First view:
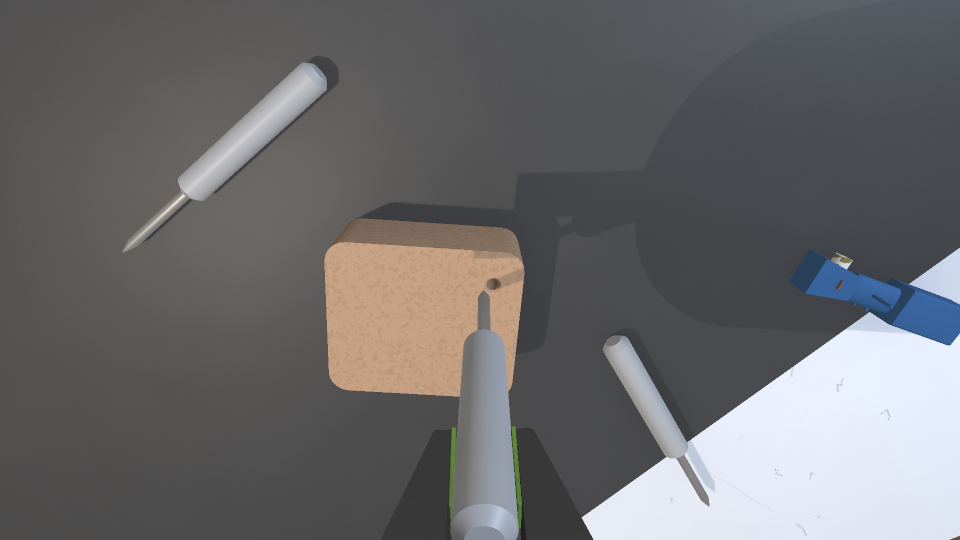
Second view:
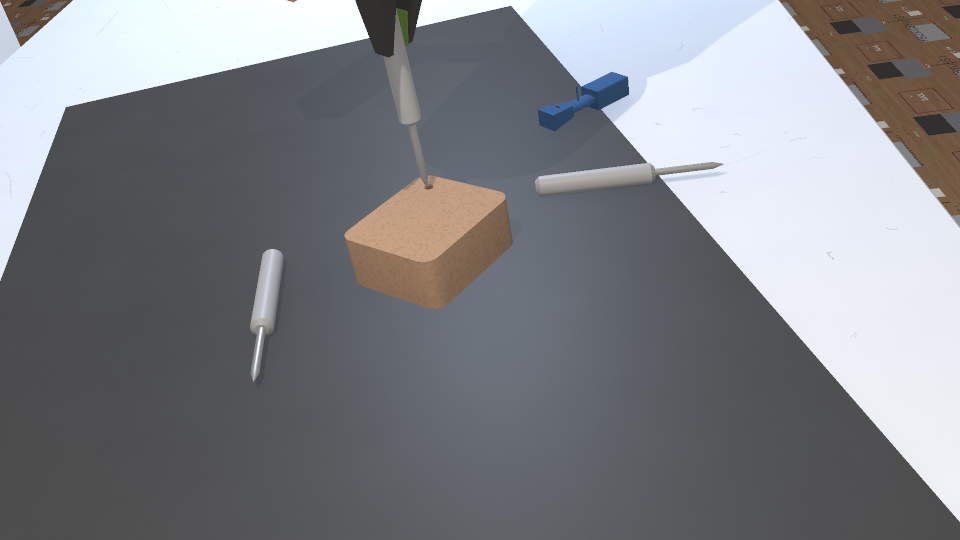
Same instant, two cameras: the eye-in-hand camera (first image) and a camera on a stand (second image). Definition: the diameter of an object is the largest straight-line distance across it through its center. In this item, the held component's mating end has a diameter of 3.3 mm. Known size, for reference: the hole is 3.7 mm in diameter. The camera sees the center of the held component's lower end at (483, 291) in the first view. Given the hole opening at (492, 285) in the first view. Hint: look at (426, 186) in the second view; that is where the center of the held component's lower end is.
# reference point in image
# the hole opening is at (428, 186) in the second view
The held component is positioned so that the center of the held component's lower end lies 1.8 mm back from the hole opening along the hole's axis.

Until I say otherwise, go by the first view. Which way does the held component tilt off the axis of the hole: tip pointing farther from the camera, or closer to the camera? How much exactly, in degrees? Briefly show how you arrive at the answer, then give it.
Tip at (483, 291)
50 mm back along its center line: (484, 384)
If it were straight, that would be at (487, 388)
The difference has a component of 4.1 px closer to the camera
At about 4.04 px/mm, that's 4.1 / 4.04 = 1.0 mm
Its tail end leans asin(1.0 / 50) = 1° that way, so its tip points farther from the camera
So: Farther, 1°

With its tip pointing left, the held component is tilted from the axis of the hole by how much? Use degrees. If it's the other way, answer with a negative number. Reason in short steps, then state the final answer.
Tip at (483, 291)
50 mm back along its center line: (484, 384)
If it were straight, that would be at (487, 388)
The difference has a component of 3.2 px left
At about 4.78 px/mm, that's 3.2 / 4.78 = 0.7 mm
Its tail end leans asin(0.7 / 50) = 1° that way, so its tip points right
So: -1

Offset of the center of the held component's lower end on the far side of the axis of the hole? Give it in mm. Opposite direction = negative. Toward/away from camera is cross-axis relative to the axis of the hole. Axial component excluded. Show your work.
The first view: tip at (483, 291), hole at (492, 285)
The second view: tip at (426, 186), hole at (428, 186)
Let g be the gap along the axis, d the offset away from the first view's camera, and s the offset to the right in the first view
s ≈ -2.8 mm
In the first view it looks 1.5 mm out along the axis: 0.4 g + 0.92 d + 0.02 s = 1.5
In the second view it looks 0.3 mm out along the axis: 0.88 g - 0.29 d + 0.38 s = 0.3
Solving: g = 1.8 mm, d = 0.9 mm
So: +0.9
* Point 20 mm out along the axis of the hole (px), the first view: (495, 315)
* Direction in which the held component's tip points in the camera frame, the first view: [0.01, -0.36, 0.93]
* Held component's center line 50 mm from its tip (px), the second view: (402, 85)
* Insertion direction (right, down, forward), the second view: [0.15, 0.82, 0.56]
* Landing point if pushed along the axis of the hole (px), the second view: (427, 190)
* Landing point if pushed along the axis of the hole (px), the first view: (483, 288)

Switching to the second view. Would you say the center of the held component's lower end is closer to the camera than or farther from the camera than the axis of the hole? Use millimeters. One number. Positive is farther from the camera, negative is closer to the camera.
-2.7

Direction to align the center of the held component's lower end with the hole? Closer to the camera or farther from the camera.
Farther
